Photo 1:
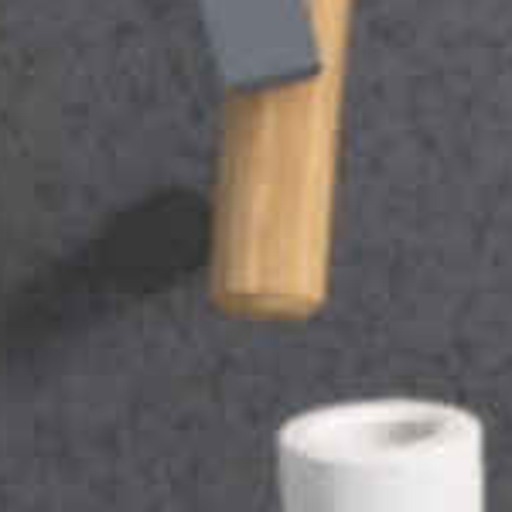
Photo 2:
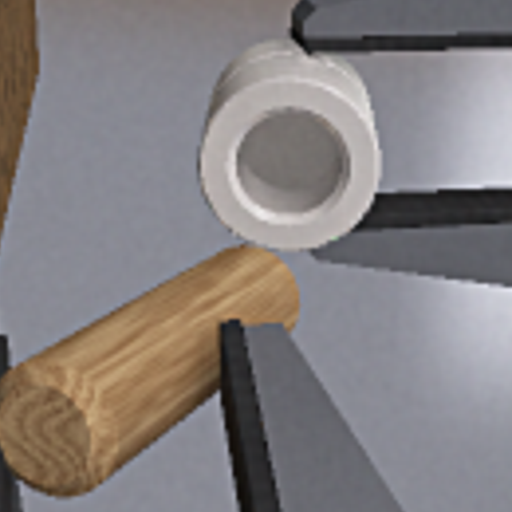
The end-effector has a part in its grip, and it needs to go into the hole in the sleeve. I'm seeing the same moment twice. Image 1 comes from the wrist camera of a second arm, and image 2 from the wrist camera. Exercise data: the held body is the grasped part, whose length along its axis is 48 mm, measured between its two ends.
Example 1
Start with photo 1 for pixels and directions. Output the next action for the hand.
Tilt the part's back end 8° to the left and 19° nearer to the camera, pivoting on its leading end. Shift the part 10.9 mm to the right and 4.3 mm nearer to the camera. Then push it straight in.
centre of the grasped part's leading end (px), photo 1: (264, 315)
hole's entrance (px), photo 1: (378, 427)
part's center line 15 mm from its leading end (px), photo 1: (276, 174)
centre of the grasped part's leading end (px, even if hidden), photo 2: (253, 295)
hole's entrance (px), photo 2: (288, 166)
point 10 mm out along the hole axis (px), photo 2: (288, 193)
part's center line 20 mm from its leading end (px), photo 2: (180, 343)
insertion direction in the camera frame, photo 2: [0.04, -0.42, 0.91]
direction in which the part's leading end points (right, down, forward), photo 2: [0.36, -0.29, 0.89]
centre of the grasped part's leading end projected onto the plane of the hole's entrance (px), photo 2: (256, 259)
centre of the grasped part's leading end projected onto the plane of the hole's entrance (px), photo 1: (272, 423)
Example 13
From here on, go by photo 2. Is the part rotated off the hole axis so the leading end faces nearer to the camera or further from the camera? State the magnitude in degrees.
6° further
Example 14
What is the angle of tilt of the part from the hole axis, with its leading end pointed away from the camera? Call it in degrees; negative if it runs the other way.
+6
